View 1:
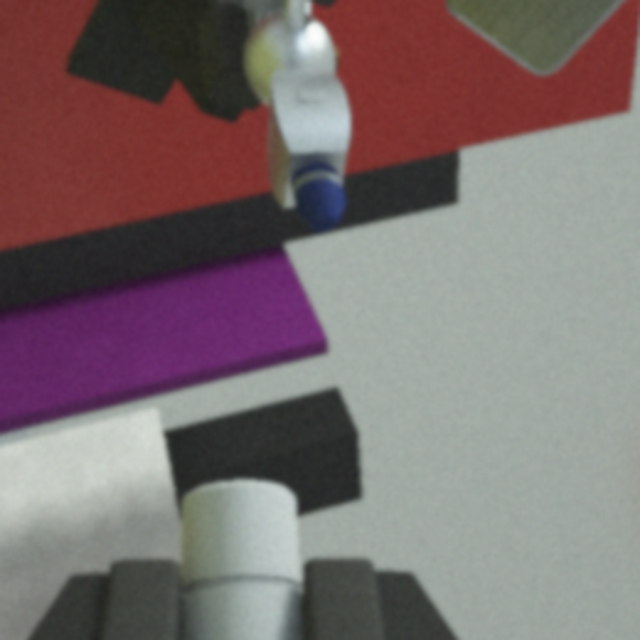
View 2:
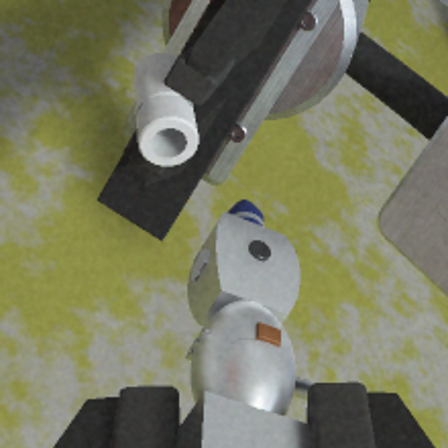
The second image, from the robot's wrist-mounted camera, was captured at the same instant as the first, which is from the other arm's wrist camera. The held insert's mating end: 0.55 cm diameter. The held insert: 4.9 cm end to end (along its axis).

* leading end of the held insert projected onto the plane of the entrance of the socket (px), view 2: x=219, y=106
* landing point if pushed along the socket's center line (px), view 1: x=350, y=478
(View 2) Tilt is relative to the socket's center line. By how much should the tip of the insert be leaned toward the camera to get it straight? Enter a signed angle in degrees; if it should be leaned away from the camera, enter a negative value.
2.4°
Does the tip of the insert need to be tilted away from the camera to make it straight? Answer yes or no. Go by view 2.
no
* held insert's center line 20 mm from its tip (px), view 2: x=243, y=315
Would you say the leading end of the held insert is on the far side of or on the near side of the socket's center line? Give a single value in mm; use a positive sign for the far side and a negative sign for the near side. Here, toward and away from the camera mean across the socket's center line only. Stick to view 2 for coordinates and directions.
-5.4
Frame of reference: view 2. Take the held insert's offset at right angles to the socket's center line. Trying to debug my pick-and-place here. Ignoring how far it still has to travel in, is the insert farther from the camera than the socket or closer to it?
Closer
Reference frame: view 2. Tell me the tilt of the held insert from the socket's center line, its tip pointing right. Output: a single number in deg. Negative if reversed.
9.3
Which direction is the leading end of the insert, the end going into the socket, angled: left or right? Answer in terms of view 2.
right
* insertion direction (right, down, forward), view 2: [-0.21, -0.48, 0.85]
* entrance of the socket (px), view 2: x=168, y=143
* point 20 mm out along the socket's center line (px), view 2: x=179, y=219
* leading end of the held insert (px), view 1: x=324, y=225
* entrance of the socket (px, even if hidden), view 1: x=238, y=497
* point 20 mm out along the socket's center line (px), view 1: x=232, y=302
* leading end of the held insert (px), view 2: x=244, y=207
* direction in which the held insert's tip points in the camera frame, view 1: [0.10, 0.69, -0.71]
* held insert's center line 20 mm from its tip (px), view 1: x=298, y=101
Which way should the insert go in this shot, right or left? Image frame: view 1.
It should go left.
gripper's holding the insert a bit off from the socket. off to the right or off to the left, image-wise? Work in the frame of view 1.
to the right
